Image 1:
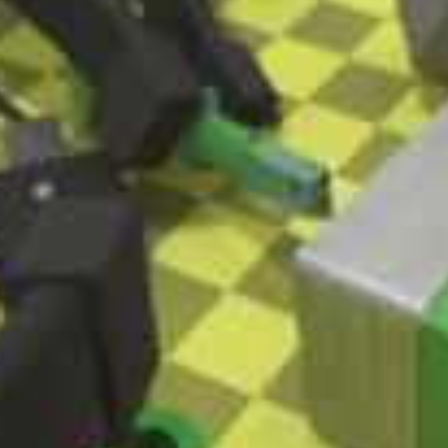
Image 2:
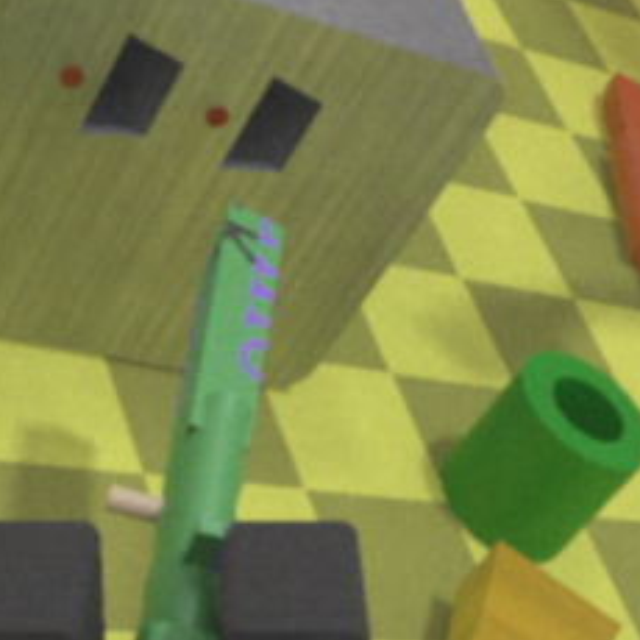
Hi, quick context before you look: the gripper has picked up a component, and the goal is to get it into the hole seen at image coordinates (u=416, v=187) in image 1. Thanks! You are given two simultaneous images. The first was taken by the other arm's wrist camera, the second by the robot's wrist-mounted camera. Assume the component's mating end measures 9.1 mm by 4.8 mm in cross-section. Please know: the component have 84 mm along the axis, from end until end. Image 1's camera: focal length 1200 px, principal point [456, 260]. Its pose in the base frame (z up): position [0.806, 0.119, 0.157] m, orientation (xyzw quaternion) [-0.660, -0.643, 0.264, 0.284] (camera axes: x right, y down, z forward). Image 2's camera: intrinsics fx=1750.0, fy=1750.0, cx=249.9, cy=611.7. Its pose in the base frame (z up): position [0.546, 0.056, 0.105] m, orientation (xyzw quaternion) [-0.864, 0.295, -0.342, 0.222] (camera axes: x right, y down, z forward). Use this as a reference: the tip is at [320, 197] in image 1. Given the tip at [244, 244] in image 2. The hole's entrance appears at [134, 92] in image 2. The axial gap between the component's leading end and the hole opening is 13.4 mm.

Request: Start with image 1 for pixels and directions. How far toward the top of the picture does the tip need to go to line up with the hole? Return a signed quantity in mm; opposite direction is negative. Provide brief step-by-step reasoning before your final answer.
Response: Tip at [320, 197], hole at [416, 187]
Gap along the axis ≈ 13.4 mm
Pushed straight in, it lands at [389, 227]
Its miss has a component of 47.1 px toward the bottom of the picture
Scale that way ≈ 6.27 px/mm
Offset = 47.1 / 6.27 = 7.5 mm
=> 7.5
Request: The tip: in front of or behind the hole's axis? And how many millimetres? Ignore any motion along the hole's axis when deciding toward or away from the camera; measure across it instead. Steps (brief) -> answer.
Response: Image 1: tip at [320, 197], hole at [416, 187]
Image 2: tip at [244, 244], hole at [134, 92]
Let g be the gap along the axis, d the offset away from image 1's camera, and s the offset downward in image 1
s ≈ 7.5 mm
In image 1 it looks 13.9 mm out along the axis: 0.91 g - 0.41 d + 0.01 s = 13.9
In image 2 it looks 4.9 mm across the axis (right is positive): -0.99 d + 0.14 s = 4.9
Solving: g = 13.4 mm, d = -3.9 mm
=> In front, 3.9 mm
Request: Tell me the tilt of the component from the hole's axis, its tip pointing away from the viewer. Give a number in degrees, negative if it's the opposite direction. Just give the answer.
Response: -21
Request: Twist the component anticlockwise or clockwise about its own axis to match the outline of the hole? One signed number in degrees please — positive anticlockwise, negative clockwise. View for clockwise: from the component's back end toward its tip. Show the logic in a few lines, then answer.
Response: Across its tip, its midline runs from [318, 173] to [321, 221]
Matched to the hole, that would run from [314, 175] to [326, 219]
So it's rolled about 13° anticlockwise
=> -13
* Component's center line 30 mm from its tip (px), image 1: [222, 145]
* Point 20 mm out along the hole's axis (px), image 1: [315, 146]
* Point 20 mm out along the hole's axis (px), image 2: [186, 261]
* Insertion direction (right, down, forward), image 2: [-0.23, -0.81, 0.54]
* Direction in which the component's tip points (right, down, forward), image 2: [0.13, -0.86, 0.50]
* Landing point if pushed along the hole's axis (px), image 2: [208, 136]
